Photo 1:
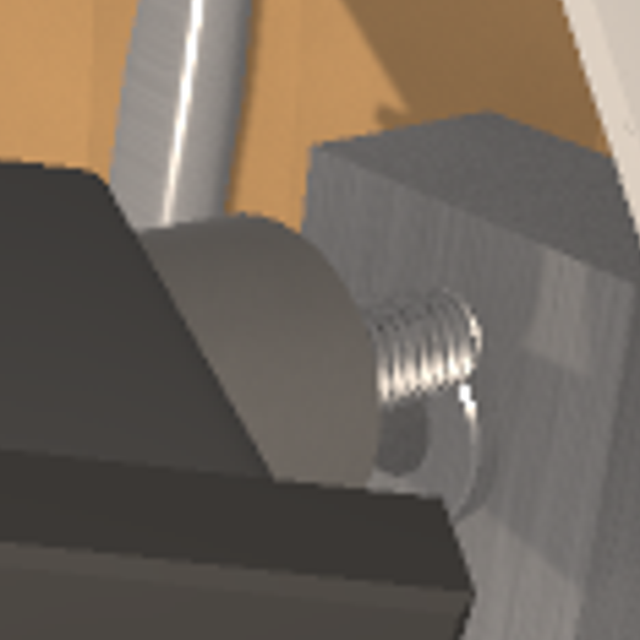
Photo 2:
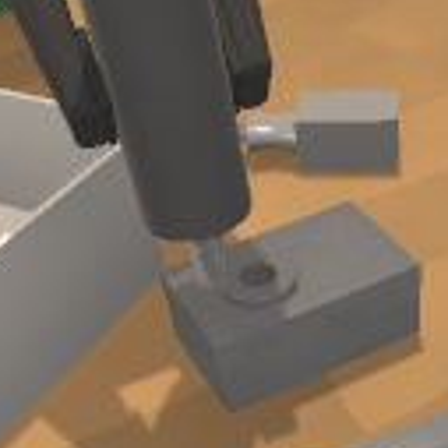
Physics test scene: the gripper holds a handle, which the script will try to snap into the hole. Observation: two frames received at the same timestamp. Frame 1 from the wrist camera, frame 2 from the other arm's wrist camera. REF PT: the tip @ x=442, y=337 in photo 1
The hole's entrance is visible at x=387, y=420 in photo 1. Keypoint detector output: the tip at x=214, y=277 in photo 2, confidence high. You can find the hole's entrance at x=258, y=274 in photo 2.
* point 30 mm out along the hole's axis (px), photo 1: x=127, y=496
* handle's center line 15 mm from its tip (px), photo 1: x=316, y=365
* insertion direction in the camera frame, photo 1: [0.82, -0.15, 0.55]
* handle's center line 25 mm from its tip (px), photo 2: x=194, y=195
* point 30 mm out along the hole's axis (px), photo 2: x=242, y=173
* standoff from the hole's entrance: 0 mm
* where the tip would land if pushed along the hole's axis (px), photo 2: x=214, y=278
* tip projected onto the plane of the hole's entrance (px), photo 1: x=445, y=337
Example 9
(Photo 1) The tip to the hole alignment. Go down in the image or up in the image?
down
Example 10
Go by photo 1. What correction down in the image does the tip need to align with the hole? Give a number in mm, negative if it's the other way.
6
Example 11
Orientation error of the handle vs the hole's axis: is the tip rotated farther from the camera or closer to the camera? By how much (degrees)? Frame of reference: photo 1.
1 degree farther
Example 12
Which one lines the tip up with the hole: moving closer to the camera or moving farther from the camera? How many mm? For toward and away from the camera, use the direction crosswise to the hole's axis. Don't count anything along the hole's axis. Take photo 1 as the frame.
10 mm farther
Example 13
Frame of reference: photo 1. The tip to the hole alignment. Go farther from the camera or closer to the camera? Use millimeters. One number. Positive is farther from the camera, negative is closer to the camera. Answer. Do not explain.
10
